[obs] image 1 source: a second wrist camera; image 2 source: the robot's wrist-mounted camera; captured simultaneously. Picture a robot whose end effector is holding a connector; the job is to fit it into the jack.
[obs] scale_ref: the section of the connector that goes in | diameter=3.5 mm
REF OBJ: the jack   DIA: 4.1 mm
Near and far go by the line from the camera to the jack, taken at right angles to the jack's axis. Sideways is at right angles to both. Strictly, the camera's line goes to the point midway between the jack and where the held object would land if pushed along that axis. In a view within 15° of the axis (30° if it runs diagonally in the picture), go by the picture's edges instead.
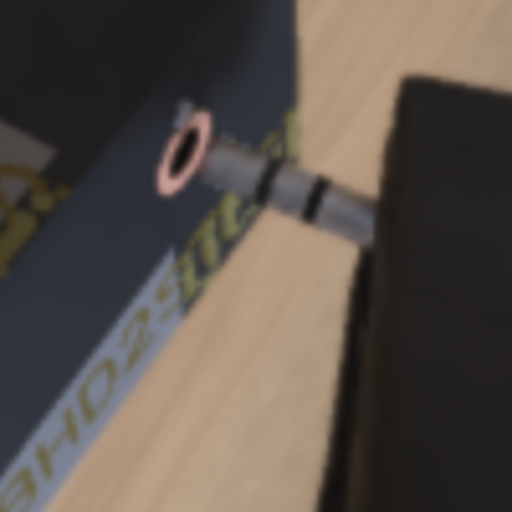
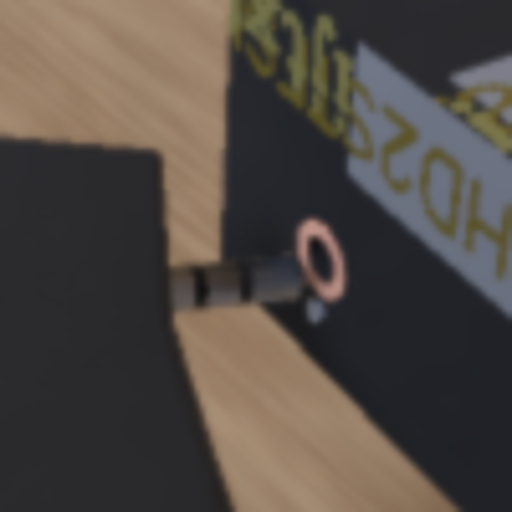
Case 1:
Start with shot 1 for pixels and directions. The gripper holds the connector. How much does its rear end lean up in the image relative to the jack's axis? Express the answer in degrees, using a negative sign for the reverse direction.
+5

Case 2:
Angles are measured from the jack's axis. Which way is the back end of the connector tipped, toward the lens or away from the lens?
Away from the lens

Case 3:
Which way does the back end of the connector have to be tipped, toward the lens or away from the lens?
Toward the lens

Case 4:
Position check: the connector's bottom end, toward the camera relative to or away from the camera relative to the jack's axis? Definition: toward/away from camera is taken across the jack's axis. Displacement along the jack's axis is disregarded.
toward
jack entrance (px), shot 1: (184, 152)
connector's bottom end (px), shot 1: (206, 155)
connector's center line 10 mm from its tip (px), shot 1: (341, 210)
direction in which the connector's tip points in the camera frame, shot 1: [-0.92, -0.38, 0.09]
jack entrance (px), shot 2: (321, 259)
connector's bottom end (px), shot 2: (298, 276)
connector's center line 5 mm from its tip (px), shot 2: (235, 282)
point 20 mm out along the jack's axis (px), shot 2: (74, 335)
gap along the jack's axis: 1.9 mm
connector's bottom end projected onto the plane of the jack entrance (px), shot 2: (319, 268)
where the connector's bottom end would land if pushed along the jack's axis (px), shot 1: (184, 143)
